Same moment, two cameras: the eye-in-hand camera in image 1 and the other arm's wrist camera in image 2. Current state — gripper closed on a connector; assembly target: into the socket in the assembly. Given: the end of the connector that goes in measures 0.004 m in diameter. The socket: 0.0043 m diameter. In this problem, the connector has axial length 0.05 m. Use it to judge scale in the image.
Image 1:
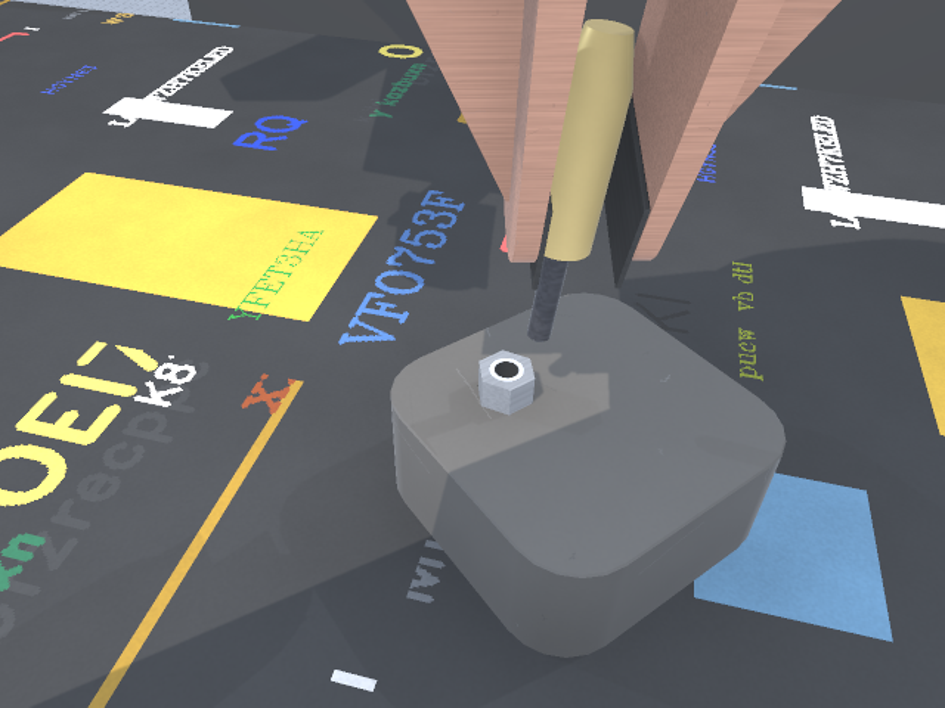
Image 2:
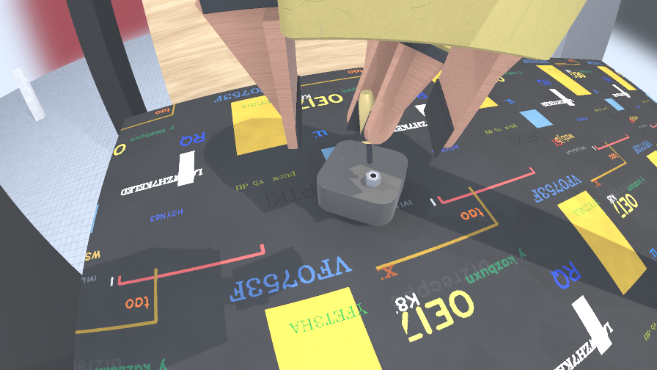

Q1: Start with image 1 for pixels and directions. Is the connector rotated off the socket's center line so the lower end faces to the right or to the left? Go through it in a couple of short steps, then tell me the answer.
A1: Lower end at (537, 337)
30 mm back along its center line: (576, 171)
If it were straight, that would be at (554, 173)
The difference has a component of 22.1 px to the right
At about 7.08 px/mm, that's 22.1 / 7.08 = 3.1 mm
Its upper end leans asin(3.1 / 30) = 6° that way, so its lower end points to the left
Final answer: left
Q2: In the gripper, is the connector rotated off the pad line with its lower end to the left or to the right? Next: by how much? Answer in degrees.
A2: 7° left
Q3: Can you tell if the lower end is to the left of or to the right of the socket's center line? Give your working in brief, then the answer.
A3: Lower end at (537, 337), socket at (506, 369)
Gap along the axis ≈ 7.6 mm
Pushed straight in, it lands at (534, 370)
Its miss has a component of 27.9 px to the right
Scale that way ≈ 5.79 px/mm
Offset = 27.9 / 5.79 = 4.8 mm
Final answer: right
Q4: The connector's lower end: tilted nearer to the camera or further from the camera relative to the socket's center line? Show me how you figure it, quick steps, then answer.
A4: If it were straight, the connector would be seen about 51° from end-on
It's seen about 54° from end-on
Its upper end leans 54 - 51 = 3° further from the camera, so its lower end points nearer to the camera
Final answer: nearer
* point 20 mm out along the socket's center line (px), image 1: (513, 275)
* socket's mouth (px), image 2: (373, 175)
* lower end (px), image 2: (369, 162)
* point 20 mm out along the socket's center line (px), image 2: (375, 152)
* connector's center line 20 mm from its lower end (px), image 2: (368, 136)
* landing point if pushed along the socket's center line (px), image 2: (369, 171)
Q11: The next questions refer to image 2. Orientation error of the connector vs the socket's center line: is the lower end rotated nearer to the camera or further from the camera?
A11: nearer
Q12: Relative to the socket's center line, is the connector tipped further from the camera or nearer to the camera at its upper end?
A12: further
